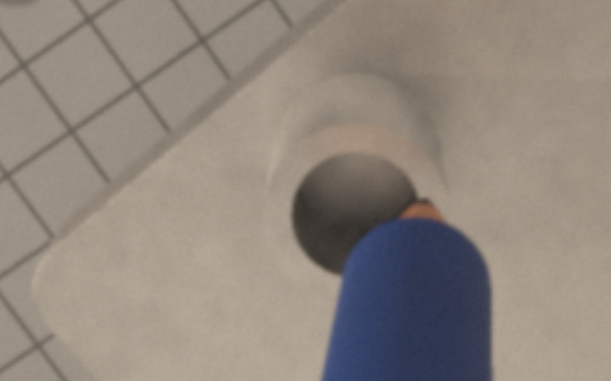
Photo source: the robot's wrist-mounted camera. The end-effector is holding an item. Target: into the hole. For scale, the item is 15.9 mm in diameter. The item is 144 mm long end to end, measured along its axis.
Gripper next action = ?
Tilt the item's back end 2.8° right, pivoting on its leading end. Shift the item 8.3 mm left and 4.0 mm down in the image. Then guide it straight in.
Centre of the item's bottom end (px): x=424, y=203
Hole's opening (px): x=356, y=215
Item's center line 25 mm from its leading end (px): x=419, y=259
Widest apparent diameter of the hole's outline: 130 px
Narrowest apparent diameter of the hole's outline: 126 px
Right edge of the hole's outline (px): x=421, y=216
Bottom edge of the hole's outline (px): x=355, y=278
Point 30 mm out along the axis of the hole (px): x=355, y=278
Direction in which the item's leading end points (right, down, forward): [0.07, -0.29, 0.95]
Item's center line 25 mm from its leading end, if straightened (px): x=430, y=256
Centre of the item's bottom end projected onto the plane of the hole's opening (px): x=422, y=184
